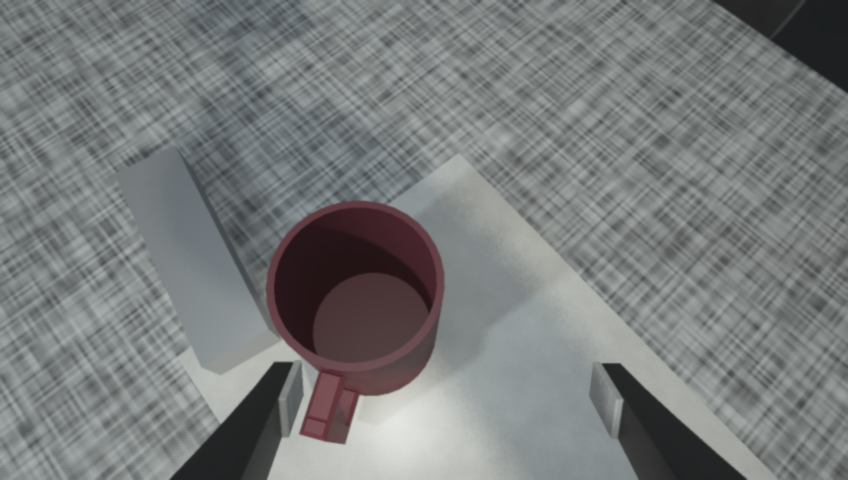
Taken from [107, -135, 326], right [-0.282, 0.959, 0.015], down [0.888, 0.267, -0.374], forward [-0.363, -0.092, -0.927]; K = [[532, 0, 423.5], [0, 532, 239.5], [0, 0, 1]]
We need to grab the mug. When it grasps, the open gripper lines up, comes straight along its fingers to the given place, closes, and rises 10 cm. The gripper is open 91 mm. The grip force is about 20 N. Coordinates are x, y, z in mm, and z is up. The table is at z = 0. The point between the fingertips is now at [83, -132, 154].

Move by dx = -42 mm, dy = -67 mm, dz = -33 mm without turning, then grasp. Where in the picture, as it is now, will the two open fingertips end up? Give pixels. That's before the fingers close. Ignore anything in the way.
[202, 240] and [423, 242]

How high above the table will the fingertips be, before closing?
121 mm

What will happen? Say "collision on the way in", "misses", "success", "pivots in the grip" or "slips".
misses
